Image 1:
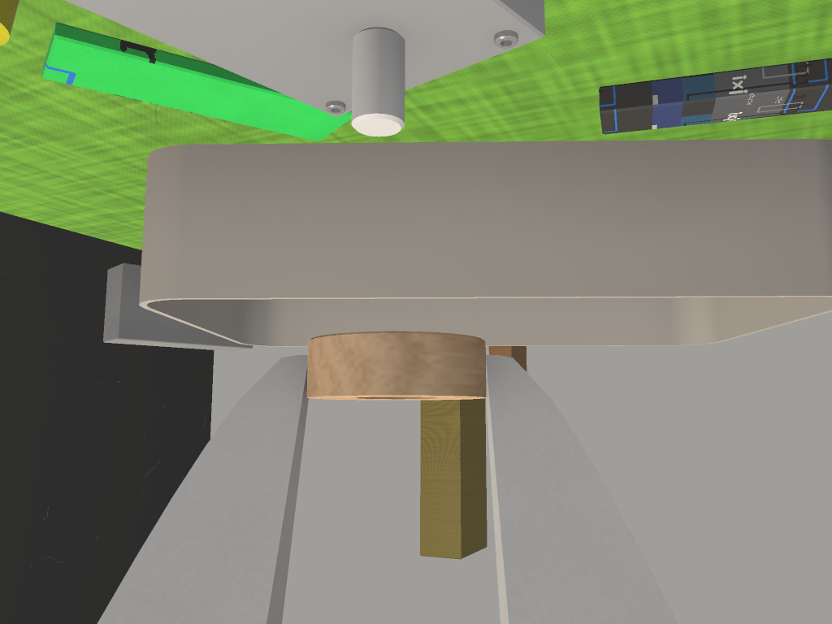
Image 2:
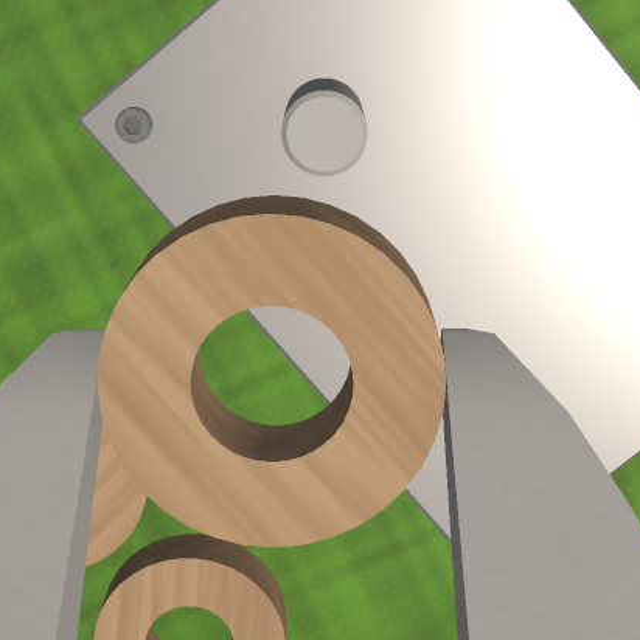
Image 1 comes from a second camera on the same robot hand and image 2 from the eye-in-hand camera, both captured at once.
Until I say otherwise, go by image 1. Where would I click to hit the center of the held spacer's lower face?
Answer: [397, 341]
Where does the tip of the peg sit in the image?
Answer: [378, 127]
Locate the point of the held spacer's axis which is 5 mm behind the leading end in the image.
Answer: [397, 371]
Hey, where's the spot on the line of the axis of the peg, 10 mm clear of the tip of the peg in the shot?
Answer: [377, 177]
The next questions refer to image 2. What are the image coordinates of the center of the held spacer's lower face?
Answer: [275, 353]
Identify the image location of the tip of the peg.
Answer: [324, 134]
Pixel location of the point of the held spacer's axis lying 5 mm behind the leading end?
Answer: [273, 370]
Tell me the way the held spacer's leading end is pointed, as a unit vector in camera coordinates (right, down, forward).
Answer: [0.00, -0.20, 0.98]
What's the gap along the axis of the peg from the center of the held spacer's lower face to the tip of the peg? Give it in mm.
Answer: 42.8 mm
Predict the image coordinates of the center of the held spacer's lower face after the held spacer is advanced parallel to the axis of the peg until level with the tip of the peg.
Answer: [287, 253]
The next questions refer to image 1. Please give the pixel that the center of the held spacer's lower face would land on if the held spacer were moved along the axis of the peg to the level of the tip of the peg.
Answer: [398, 94]
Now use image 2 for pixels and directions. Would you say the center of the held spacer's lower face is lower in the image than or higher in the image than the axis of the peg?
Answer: lower
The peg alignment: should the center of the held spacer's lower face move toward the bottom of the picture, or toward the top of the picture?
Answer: up
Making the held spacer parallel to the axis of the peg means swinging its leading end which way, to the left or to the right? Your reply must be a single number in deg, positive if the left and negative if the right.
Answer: 0
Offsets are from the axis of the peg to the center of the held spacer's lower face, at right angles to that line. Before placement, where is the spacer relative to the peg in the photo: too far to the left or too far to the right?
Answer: It's too far to the left.
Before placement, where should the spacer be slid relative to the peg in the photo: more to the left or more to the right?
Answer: It should be slid more to the right.
